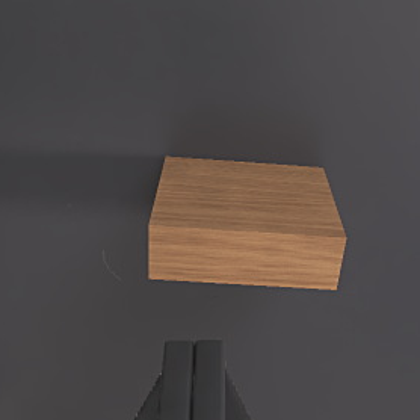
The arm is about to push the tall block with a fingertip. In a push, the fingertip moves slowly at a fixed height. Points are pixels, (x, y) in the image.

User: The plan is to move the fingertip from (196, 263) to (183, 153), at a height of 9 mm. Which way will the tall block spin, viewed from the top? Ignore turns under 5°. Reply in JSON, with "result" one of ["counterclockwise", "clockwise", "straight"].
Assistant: {"result": "clockwise"}
